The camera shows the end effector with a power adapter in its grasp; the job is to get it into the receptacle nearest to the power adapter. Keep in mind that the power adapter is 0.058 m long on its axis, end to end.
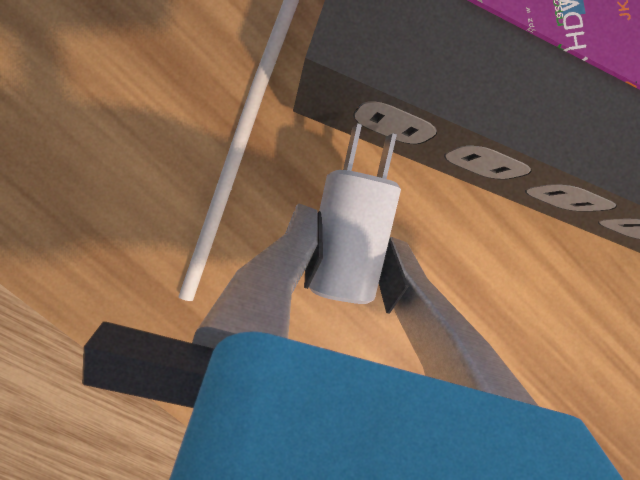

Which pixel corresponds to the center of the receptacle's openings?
[393, 124]

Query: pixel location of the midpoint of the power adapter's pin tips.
[374, 129]

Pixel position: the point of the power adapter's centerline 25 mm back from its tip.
[358, 201]

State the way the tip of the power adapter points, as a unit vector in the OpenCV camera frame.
[0.21, -0.97, -0.10]

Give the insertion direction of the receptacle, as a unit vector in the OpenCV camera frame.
[0.32, -0.95, 0.03]

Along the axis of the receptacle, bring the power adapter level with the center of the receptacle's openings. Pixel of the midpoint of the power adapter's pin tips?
[378, 118]

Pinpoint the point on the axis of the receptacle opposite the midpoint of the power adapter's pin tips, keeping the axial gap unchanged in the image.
[389, 136]

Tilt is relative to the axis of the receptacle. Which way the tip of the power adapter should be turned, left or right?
It should be turned to the right.

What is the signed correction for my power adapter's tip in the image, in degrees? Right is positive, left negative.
5.6°

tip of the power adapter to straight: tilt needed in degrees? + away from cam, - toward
+8.1°

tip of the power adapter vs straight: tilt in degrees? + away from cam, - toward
-8.1°

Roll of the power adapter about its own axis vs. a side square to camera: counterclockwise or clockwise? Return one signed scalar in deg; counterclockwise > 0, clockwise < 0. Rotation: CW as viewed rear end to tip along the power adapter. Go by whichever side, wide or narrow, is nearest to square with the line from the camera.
-16.5

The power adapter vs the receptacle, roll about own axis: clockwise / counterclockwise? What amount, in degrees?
2.0° clockwise

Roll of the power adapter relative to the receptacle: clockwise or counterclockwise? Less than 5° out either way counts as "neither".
neither

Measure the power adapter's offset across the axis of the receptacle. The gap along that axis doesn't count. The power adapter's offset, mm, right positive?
-5.7 mm

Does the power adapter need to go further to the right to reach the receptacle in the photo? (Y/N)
Y

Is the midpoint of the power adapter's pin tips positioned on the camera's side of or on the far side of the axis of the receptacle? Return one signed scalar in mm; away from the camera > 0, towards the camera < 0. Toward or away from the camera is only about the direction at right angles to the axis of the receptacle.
-1.4
